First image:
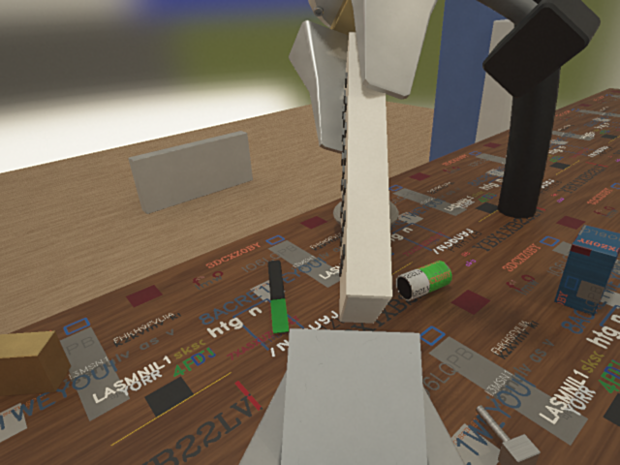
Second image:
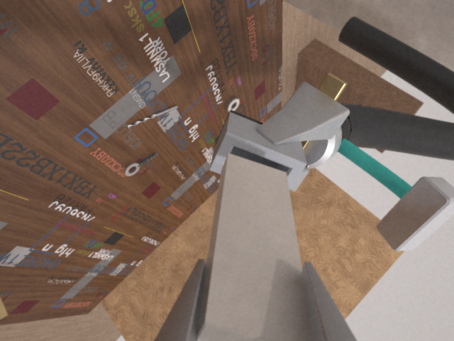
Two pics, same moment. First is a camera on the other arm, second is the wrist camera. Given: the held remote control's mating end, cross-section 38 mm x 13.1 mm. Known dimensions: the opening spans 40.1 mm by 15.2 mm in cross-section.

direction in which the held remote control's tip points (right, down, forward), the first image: [-0.05, 0.92, -0.39]
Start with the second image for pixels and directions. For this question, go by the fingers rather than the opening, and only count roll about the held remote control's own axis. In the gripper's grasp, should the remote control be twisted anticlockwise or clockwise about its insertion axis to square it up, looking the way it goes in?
Anticlockwise
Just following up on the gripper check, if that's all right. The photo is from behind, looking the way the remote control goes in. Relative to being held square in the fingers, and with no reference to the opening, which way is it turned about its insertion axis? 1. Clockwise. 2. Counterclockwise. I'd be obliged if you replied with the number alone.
1
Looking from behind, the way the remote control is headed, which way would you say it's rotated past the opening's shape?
Counterclockwise.
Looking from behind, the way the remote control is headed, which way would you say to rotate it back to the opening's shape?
Clockwise.
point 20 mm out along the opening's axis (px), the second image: (257, 185)
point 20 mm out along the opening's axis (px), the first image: (351, 283)
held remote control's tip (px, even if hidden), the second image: (253, 170)
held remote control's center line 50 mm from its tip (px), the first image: (361, 179)
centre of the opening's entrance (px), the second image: (257, 167)
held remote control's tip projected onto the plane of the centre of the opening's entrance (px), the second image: (253, 160)
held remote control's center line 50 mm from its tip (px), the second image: (253, 228)
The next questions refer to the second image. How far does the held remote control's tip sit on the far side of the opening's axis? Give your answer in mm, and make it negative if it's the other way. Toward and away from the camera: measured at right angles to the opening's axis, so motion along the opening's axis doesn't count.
-5.2
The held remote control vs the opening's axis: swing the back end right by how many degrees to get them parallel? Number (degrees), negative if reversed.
0
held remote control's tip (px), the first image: (362, 311)
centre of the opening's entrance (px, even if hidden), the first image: (350, 346)
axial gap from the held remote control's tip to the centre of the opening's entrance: 11.8 mm
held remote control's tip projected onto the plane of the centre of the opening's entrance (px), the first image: (362, 349)
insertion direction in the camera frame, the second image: [0.07, -0.56, 0.83]
